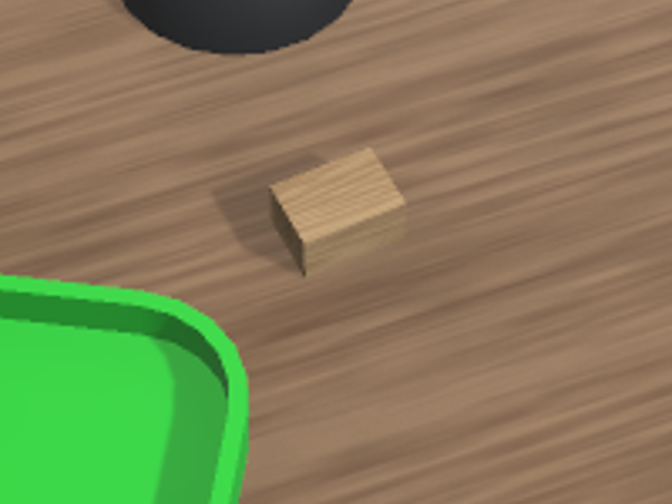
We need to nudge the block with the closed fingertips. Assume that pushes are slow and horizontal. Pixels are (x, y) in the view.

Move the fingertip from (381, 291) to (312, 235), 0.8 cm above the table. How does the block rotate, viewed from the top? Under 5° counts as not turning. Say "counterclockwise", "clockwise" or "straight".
clockwise
